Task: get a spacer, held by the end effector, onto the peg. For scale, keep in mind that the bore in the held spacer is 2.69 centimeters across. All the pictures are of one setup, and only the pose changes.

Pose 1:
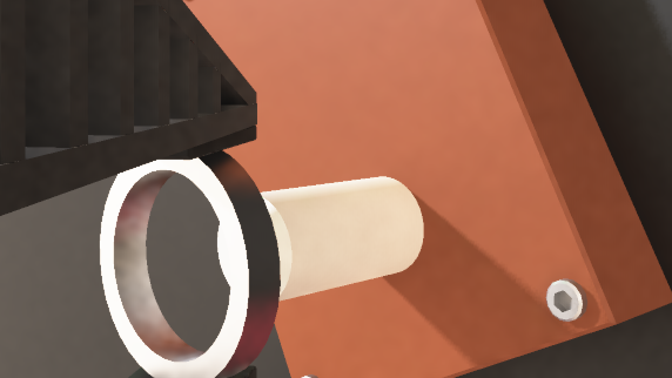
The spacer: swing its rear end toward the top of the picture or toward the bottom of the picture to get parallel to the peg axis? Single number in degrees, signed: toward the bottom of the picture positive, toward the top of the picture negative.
0

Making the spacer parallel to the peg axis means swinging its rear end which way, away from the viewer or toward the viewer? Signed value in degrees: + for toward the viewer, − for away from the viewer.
0
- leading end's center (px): (201, 258)
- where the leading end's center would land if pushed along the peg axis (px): (253, 249)

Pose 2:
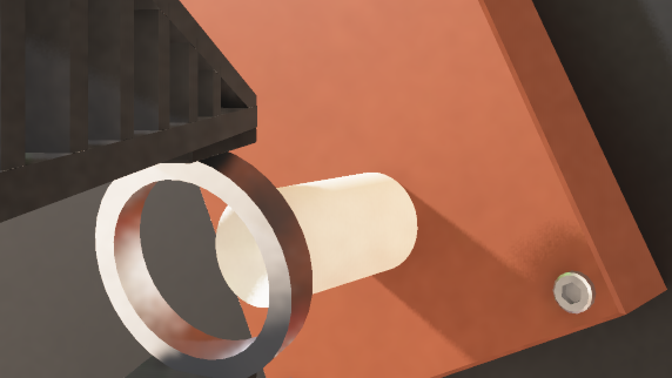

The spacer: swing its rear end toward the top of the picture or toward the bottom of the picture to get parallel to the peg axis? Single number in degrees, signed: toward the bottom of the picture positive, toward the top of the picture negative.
-14

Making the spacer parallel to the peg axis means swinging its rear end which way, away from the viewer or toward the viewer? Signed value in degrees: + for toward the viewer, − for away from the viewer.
-2
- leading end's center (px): (212, 254)
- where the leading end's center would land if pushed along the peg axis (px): (232, 249)

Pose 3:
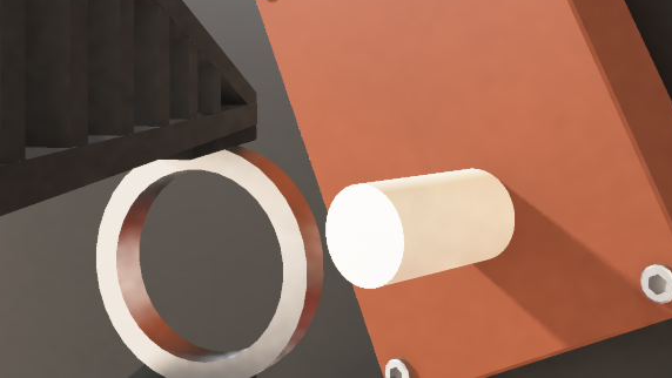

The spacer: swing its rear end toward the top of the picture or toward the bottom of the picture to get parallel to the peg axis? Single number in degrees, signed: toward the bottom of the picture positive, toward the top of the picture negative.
-4

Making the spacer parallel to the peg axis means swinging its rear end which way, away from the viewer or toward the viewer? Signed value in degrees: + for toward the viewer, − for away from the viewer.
-21
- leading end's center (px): (217, 258)
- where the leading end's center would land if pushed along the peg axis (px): (342, 235)
